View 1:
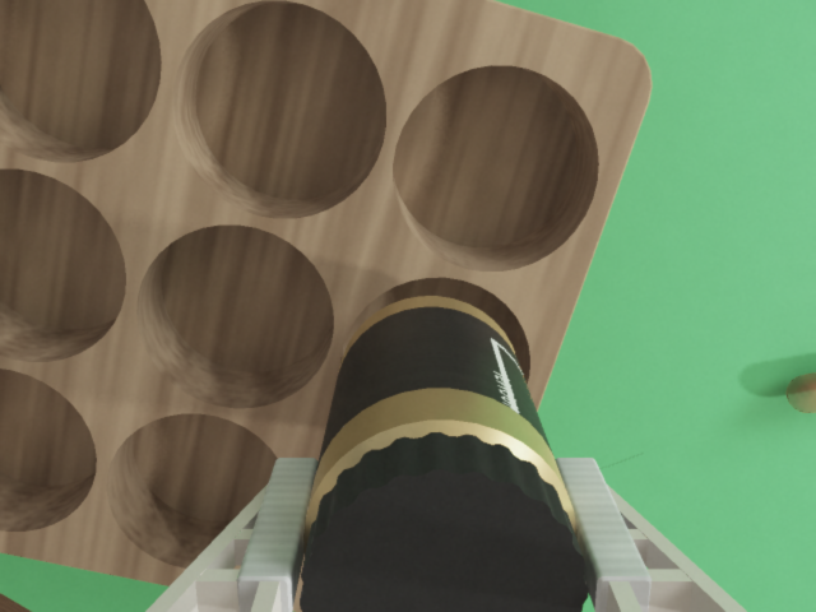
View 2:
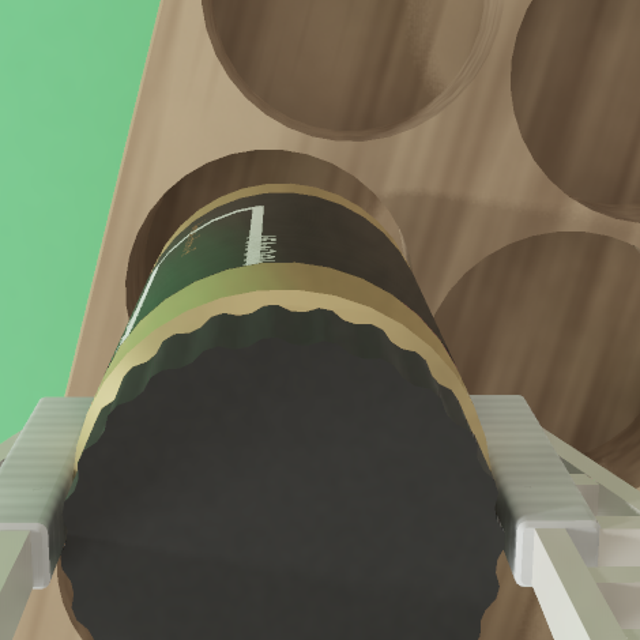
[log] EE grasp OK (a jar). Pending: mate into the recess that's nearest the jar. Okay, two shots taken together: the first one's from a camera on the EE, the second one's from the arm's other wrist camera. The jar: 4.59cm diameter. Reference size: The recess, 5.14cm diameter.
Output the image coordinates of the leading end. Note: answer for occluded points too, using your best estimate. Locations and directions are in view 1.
(429, 379)
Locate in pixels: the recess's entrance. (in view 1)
(435, 368)
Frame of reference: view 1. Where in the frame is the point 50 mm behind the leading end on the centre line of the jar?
(435, 477)
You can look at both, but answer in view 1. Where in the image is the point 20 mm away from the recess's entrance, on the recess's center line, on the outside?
(440, 401)
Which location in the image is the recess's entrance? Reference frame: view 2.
(269, 294)
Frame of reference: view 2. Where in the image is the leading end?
(281, 315)
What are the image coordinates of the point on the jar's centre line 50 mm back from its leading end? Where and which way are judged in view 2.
(281, 419)
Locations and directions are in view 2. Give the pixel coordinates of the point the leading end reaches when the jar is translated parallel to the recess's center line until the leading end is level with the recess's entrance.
(283, 302)
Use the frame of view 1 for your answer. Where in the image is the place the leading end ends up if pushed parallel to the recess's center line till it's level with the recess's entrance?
(426, 363)
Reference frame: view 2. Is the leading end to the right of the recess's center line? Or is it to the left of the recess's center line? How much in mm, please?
right, 2 mm
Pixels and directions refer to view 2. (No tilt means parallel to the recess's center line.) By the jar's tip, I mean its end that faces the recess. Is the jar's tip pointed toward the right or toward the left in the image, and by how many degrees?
Toward the left, 1.6°
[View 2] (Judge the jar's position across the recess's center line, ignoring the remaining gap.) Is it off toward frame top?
No
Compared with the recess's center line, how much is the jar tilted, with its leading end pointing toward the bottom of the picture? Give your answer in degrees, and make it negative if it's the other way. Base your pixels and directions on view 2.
-2.3
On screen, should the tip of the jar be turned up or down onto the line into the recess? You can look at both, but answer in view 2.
down
